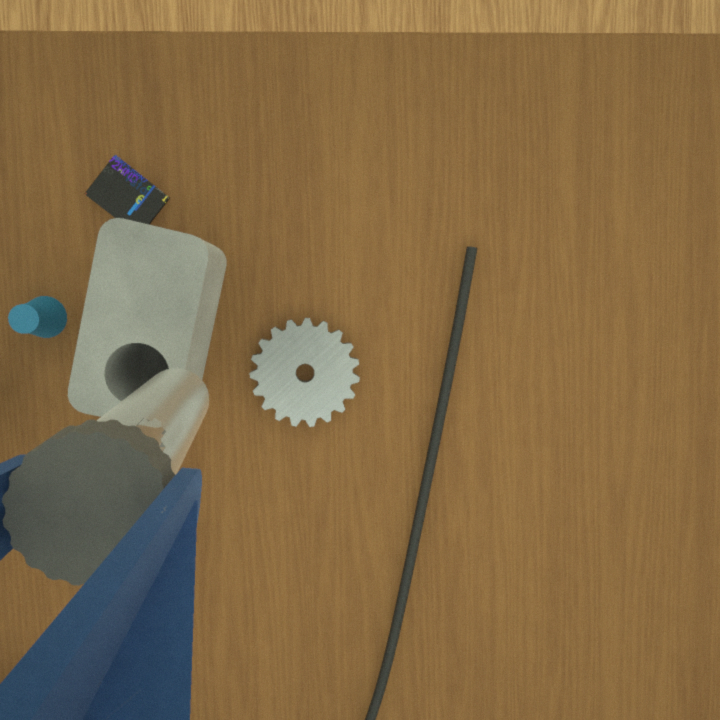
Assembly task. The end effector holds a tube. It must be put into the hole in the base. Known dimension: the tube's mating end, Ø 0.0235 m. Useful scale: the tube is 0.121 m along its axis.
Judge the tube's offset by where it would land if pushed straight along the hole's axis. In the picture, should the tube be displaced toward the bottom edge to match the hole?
No
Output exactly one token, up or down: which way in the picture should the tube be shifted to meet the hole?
up
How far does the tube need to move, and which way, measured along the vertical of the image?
6.2 mm toward the top
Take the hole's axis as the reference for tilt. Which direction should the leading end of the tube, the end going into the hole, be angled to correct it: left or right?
right
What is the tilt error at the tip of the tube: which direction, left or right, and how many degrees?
Left, 4°
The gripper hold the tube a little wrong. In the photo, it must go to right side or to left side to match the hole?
Left side
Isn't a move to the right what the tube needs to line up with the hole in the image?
No
